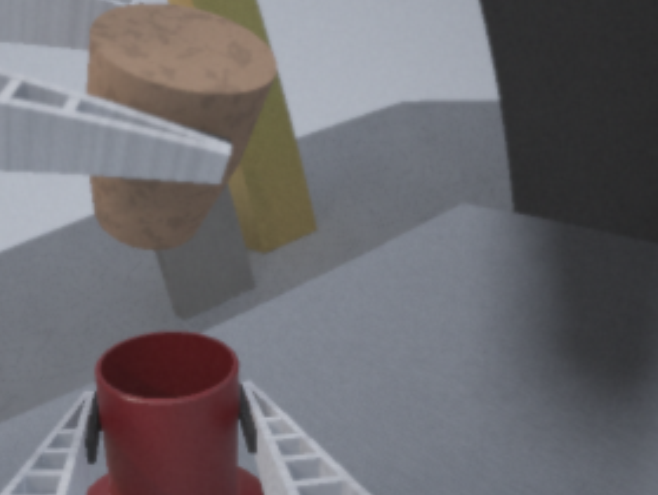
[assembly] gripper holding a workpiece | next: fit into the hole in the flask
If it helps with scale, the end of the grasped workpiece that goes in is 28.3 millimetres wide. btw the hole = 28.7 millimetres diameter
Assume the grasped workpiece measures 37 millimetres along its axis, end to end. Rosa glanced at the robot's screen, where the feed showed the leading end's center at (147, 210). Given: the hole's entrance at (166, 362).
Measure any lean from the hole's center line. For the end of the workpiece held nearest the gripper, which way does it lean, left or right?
right

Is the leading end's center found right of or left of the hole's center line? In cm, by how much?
Left, 0.2 cm

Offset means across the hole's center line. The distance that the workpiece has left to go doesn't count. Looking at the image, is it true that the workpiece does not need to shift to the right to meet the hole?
No

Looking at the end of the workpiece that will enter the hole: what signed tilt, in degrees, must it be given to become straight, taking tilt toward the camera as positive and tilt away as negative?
29.6°
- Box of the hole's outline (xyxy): [100, 332, 233, 398]
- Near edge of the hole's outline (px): (169, 398)
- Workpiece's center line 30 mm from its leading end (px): (176, 80)
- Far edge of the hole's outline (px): (164, 332)
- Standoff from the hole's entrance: 3.3 cm
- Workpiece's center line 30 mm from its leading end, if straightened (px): (135, 57)
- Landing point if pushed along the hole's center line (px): (157, 357)
